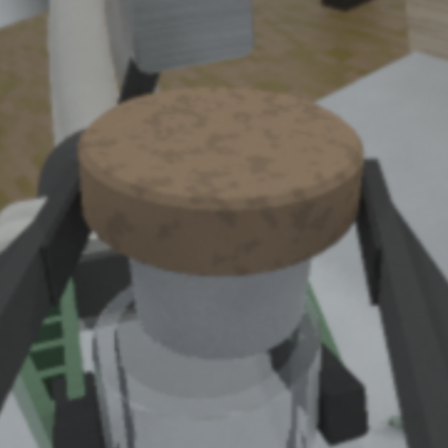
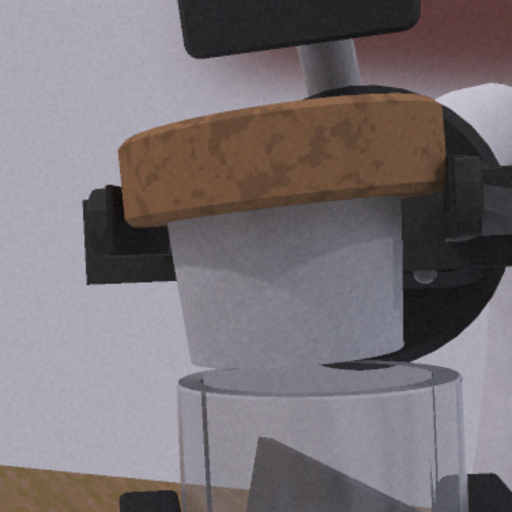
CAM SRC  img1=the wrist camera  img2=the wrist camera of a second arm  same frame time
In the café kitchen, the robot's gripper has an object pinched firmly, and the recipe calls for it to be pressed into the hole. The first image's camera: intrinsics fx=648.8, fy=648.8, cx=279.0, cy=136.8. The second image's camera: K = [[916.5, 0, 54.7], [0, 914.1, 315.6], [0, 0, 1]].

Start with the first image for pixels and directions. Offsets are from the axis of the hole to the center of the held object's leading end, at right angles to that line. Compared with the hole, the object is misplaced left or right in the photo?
Right
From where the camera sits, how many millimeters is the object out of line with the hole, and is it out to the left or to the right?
2.3 mm, to the right
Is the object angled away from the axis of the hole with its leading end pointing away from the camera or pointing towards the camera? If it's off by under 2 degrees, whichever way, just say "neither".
neither
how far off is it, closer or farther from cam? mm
farther, 2.0 mm
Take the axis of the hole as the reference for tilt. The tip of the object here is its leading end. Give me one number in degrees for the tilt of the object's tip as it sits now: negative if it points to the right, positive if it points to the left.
+2.5°
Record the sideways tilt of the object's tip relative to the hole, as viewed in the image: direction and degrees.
Left, 2.5°
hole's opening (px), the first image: (208, 326)
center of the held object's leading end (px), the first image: (221, 300)
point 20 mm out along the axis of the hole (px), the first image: (203, 223)
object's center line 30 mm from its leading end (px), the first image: (223, 134)
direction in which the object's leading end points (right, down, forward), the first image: [-0.05, 0.91, 0.41]
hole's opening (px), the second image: (313, 376)
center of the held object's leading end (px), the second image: (294, 352)
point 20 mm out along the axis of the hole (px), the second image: (306, 228)
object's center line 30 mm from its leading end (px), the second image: (272, 127)
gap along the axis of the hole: 3.5 mm
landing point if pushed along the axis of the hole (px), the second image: (295, 378)
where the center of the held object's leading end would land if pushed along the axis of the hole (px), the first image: (221, 317)
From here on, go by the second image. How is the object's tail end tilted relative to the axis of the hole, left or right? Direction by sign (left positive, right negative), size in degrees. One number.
+2.5
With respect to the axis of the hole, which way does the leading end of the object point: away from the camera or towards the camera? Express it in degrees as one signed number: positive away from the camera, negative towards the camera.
+1.0
